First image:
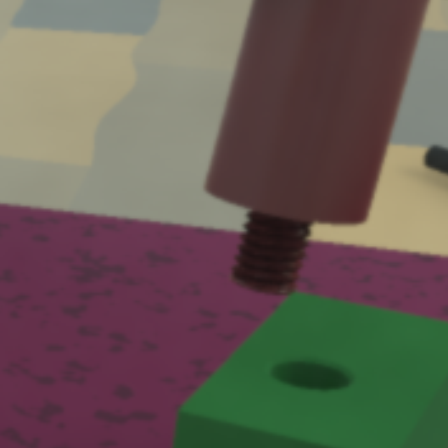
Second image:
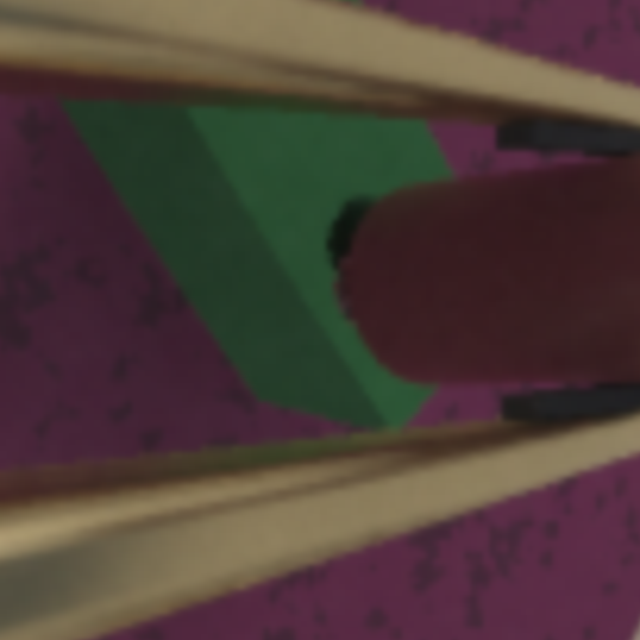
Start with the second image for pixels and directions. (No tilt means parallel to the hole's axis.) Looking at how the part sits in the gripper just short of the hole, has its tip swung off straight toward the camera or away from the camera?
Its tip has swung 2° away from the camera.

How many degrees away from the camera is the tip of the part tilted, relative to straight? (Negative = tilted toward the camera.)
2°

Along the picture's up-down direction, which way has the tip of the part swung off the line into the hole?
Downward

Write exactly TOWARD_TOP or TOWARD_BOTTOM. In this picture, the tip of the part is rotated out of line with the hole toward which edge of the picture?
TOWARD_BOTTOM

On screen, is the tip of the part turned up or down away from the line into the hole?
down

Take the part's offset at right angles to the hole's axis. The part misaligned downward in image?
Yes

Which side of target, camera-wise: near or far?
Near.
